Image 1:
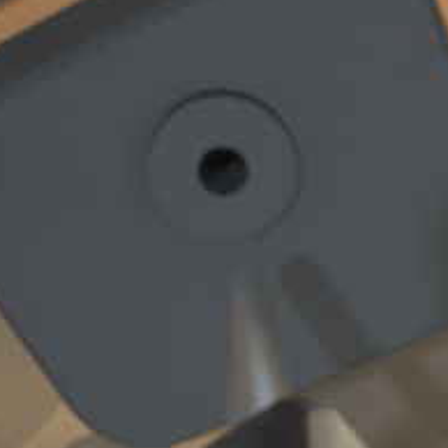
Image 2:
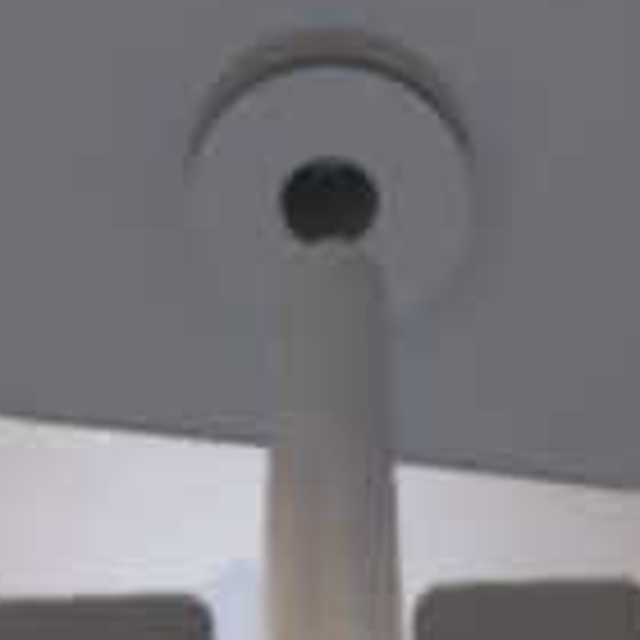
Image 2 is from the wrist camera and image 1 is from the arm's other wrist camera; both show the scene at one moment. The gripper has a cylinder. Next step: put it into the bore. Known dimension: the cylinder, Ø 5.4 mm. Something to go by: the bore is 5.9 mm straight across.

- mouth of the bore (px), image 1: (223, 171)
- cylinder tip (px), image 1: (241, 262)
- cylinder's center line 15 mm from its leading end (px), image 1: (250, 332)
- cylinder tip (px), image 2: (332, 290)
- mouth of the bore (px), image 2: (329, 203)
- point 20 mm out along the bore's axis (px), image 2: (337, 327)
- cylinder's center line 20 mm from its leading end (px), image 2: (331, 447)
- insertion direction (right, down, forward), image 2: [-0.05, -0.53, 0.85]
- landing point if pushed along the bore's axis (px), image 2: (325, 167)
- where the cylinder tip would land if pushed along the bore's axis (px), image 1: (236, 186)

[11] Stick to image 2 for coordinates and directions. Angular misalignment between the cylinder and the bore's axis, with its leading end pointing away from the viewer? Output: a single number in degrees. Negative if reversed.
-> 1

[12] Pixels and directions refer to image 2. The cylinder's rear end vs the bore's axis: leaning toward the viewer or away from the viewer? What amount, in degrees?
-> 1° toward

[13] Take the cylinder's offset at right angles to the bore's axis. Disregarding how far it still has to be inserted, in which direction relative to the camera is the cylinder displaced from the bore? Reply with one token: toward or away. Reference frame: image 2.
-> toward

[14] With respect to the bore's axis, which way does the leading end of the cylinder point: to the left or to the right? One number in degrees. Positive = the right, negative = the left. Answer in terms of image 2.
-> 1

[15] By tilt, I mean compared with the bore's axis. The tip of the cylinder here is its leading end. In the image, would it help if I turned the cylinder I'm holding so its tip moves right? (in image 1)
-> Yes

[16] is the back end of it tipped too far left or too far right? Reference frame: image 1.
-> right
